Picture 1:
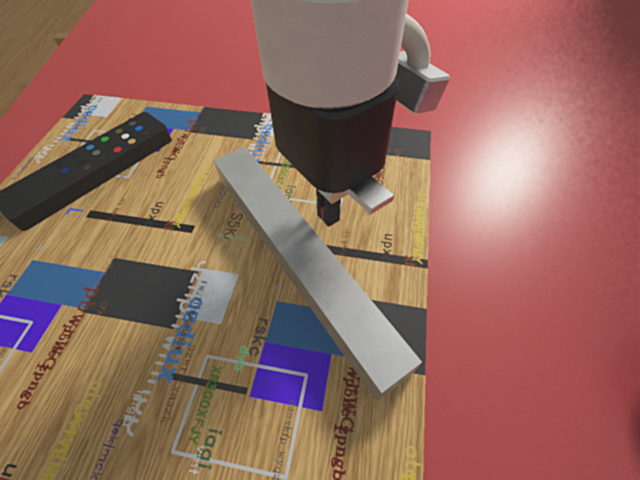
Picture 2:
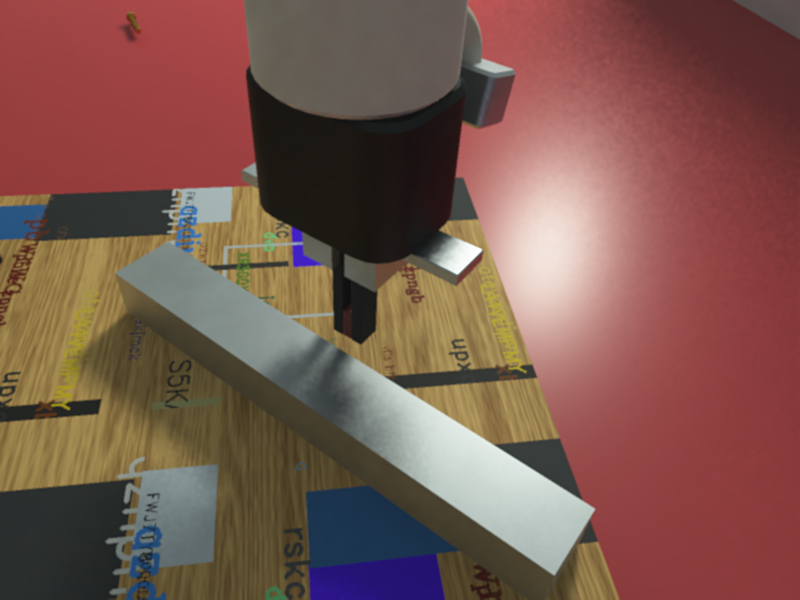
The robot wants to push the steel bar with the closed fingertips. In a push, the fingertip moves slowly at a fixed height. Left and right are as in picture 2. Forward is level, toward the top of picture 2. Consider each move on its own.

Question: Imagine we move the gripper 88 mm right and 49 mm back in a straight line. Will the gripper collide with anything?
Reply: No

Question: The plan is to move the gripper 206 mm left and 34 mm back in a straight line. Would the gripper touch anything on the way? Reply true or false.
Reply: true

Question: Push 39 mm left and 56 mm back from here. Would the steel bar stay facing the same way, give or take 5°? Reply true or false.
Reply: false

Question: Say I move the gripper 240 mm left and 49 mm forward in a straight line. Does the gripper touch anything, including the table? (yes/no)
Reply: yes

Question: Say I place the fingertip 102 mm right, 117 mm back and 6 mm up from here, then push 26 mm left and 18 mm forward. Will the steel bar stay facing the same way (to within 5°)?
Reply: Yes.

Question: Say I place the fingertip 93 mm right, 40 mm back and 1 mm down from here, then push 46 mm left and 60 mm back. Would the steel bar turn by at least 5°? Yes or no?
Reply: Yes

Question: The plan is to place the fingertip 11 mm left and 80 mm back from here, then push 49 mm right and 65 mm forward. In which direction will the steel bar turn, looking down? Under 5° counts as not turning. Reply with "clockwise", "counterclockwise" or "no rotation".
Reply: counterclockwise

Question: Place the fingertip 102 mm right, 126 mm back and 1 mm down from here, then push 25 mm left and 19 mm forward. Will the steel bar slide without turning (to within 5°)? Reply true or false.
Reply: true
